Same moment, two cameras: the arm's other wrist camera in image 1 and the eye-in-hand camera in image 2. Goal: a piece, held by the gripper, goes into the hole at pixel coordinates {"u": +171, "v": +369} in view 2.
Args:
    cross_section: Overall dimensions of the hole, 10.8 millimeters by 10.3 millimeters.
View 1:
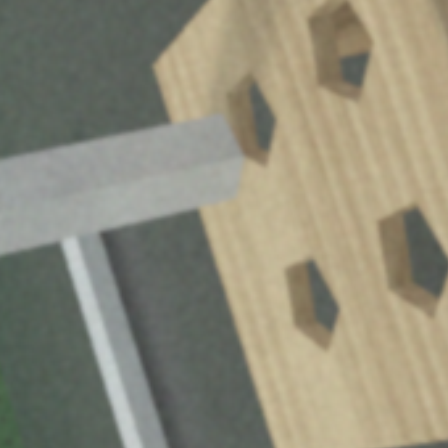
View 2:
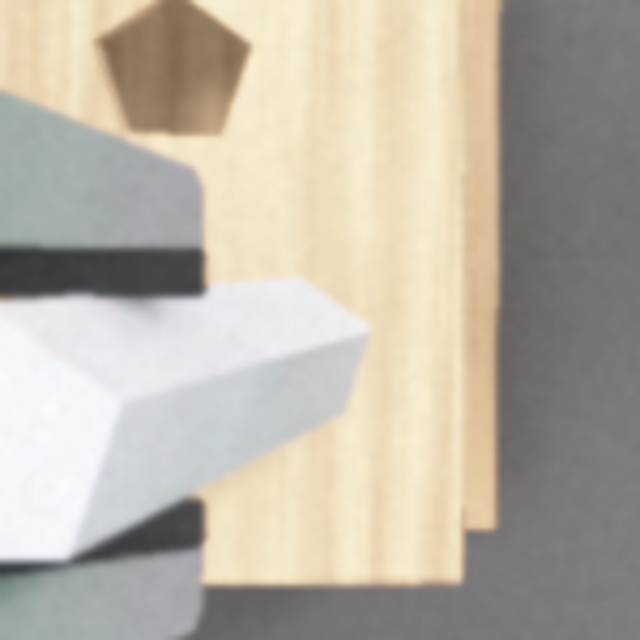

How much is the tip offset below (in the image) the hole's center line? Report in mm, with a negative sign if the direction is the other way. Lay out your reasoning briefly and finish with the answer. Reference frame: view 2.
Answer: Tip at (300, 352), hole at (171, 369)
Gap along the axis ≈ 0.2 mm
Pushed straight in, it lands at (300, 352)
Its miss has a component of 16.3 px up in the image
Scale that way ≈ 14.37 px/mm
Offset = 16.3 / 14.37 = 1.1 mm
=> -1.1
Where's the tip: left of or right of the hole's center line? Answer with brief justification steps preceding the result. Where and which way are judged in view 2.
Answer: Tip at (300, 352), hole at (171, 369)
Gap along the axis ≈ 0.2 mm
Pushed straight in, it lands at (300, 352)
Its miss has a component of 129.1 px right
Scale that way ≈ 14.77 px/mm
Offset = 129.1 / 14.77 = 8.7 mm
=> right
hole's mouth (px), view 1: (250, 120)
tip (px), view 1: (222, 156)
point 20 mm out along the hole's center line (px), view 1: (84, 156)
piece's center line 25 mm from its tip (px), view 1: (22, 201)
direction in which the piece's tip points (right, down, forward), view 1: [0.92, -0.22, 0.33]
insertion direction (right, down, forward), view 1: [0.92, -0.22, 0.33]
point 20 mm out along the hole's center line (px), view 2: (107, 385)
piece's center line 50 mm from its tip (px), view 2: (153, 395)
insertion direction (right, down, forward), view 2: [-0.12, -0.02, 0.99]
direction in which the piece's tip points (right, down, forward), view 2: [-0.12, -0.02, 0.99]
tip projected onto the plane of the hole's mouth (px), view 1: (223, 156)
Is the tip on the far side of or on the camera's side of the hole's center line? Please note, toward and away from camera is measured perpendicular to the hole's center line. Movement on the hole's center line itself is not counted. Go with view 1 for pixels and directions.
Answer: far side
